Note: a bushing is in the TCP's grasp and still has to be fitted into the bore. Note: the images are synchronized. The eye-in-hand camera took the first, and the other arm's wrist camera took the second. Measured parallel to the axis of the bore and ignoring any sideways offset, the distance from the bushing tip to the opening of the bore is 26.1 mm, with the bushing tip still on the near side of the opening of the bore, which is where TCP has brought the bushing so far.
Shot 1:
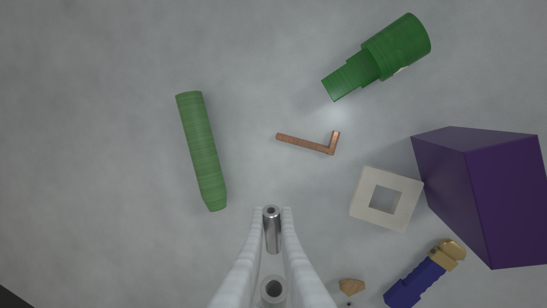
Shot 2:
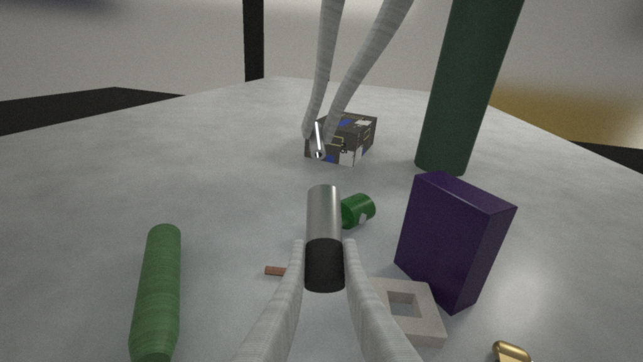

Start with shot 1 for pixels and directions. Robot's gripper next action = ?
Swing the bushing's back end 3 degrees right and 6 degrees towards the camera, pivoting on its tip. Shift the bushing 5.1 mm towards the camera. Then slide it straight in.
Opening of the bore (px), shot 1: [274, 287]
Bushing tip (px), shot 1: [273, 247]
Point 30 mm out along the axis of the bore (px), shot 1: [274, 253]
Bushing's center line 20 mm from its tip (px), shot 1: [271, 214]
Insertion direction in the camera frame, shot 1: [-0.01, 0.80, 0.60]
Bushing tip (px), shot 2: [318, 154]
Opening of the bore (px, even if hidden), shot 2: [323, 193]
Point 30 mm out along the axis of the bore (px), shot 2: [322, 142]
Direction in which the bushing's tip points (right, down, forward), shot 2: [0.10, 0.73, -0.68]
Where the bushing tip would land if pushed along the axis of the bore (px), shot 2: [318, 200]
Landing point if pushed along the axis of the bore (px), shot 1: [273, 277]
